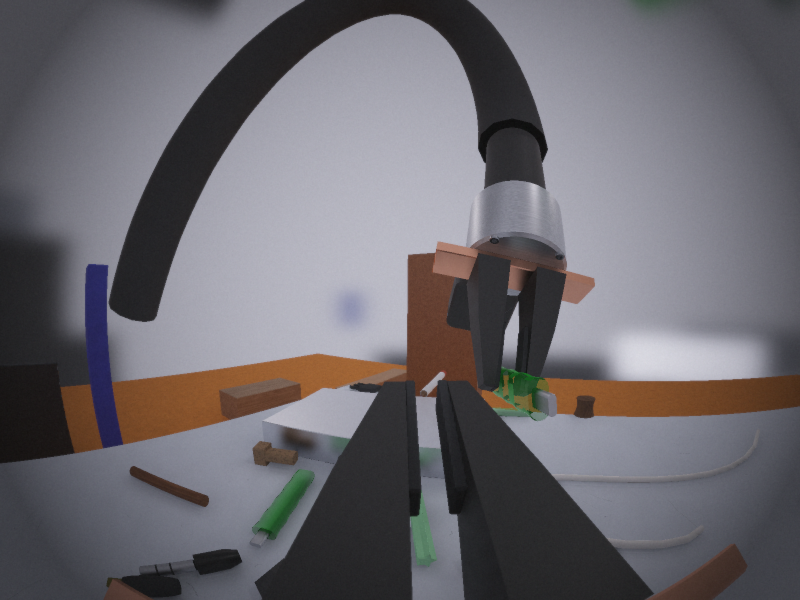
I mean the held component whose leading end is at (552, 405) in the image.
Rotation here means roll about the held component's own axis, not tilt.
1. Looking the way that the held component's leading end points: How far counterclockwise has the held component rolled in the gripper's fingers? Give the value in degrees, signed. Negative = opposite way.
-19
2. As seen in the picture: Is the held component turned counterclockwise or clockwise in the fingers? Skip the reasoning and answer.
Counterclockwise
